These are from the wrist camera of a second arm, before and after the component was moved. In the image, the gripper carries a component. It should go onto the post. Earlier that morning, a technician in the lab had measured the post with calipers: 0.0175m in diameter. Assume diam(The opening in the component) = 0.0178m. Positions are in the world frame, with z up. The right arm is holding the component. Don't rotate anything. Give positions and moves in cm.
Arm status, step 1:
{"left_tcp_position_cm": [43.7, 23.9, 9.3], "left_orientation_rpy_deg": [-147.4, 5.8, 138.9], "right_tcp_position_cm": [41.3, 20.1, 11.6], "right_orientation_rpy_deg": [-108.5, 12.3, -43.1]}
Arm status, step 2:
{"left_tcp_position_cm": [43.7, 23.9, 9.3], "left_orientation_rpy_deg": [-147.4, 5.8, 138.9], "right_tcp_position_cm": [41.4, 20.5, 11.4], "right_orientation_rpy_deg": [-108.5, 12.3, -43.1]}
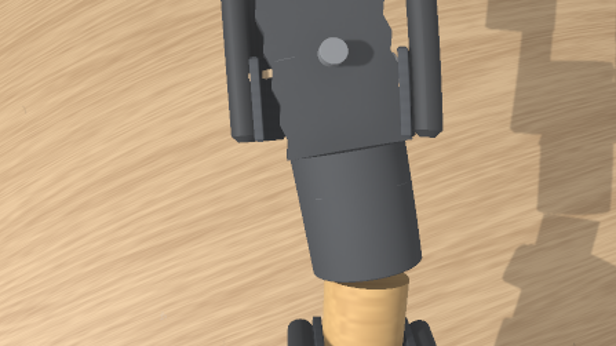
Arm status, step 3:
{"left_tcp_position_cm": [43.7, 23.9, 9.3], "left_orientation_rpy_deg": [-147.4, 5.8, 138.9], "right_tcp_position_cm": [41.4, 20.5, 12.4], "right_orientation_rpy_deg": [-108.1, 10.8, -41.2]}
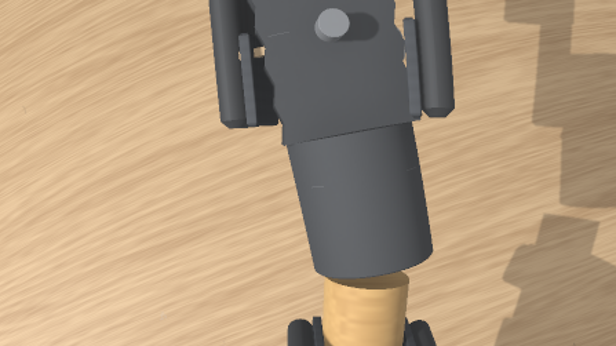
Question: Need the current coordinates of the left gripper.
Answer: [43.7, 23.9, 9.3]

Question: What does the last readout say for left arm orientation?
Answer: [-147.4, 5.8, 138.9]
